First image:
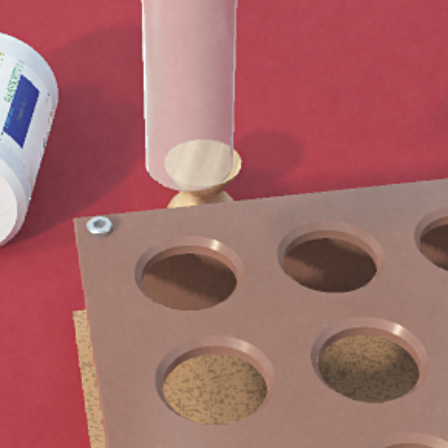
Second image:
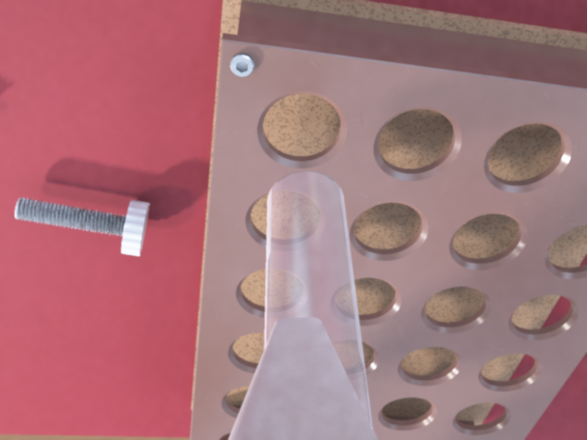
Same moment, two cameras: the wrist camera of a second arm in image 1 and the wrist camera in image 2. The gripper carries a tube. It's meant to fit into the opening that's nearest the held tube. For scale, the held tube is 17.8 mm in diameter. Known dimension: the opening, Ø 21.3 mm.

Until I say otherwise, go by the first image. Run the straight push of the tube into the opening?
Yes. It's lined up and straight, so push it straight in.
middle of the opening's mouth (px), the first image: (189, 272)
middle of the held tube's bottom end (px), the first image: (189, 167)
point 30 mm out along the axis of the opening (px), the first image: (189, 163)
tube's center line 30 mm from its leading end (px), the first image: (189, 43)
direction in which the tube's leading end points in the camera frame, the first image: [-0.03, 0.79, 0.61]
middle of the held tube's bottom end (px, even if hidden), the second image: (305, 199)
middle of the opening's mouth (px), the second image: (302, 131)
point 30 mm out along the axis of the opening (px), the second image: (305, 201)
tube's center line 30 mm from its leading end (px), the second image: (310, 293)
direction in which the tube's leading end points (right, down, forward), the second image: [-0.03, -0.65, 0.76]
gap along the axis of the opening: 29 mm
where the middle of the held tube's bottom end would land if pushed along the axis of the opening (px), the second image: (302, 132)
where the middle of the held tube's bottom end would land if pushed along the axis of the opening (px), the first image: (189, 272)
